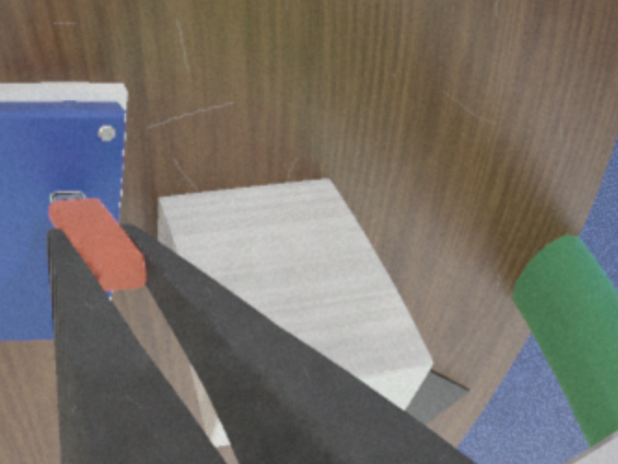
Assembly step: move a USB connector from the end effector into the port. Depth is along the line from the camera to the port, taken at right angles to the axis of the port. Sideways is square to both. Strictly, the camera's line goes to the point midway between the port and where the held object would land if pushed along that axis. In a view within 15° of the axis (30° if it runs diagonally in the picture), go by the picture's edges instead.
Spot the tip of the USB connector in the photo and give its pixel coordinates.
(67, 198)
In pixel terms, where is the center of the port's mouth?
(67, 198)
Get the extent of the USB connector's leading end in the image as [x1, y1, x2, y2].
[53, 193, 81, 203]
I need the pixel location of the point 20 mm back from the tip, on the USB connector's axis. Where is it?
(89, 230)
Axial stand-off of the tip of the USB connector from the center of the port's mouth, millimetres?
0.7 mm
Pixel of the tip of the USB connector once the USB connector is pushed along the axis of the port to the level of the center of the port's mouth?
(67, 197)
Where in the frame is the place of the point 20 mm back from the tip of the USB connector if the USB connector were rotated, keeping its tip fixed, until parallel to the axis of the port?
(78, 231)
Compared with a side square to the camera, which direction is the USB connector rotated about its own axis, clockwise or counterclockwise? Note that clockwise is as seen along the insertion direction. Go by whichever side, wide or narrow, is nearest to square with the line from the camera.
clockwise
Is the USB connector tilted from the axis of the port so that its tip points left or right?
left
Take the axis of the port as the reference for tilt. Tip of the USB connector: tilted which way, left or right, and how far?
7° to the left
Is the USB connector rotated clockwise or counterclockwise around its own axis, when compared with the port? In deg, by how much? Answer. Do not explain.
0 degrees
